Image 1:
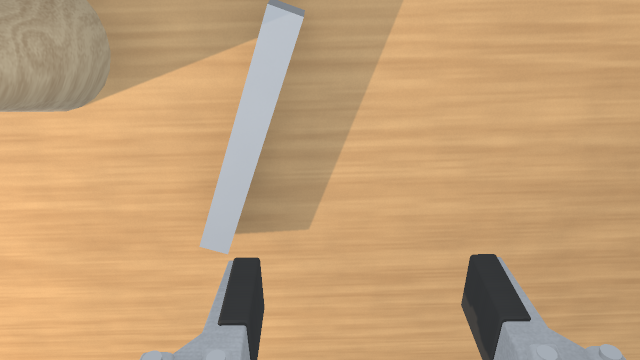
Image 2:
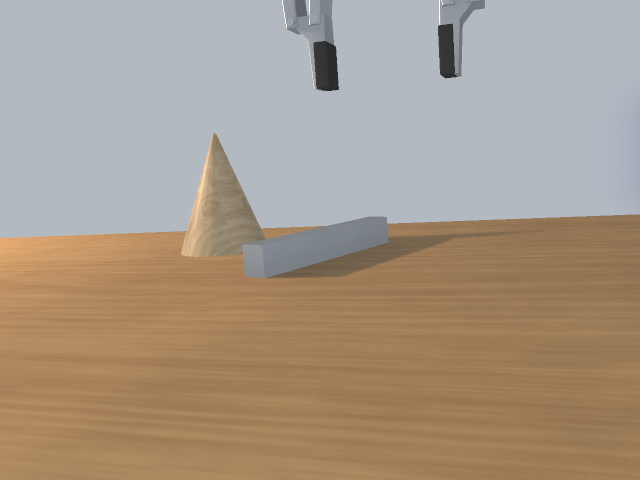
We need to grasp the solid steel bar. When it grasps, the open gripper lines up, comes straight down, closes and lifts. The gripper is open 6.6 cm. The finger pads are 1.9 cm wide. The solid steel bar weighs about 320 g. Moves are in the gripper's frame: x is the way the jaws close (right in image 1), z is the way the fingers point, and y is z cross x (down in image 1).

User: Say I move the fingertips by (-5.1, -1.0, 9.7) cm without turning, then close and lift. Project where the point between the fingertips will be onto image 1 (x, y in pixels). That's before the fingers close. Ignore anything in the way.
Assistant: (245, 138)

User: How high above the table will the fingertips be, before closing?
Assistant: 1.1 cm

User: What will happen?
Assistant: It's held firmly, and lifts cleanly.

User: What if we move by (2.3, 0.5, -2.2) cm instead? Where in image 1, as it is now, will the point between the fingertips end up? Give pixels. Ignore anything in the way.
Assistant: (448, 345)

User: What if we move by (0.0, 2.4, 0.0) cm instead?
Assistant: (361, 334)

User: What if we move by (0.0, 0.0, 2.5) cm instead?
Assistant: (357, 237)

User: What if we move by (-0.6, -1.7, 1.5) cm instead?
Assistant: (342, 213)
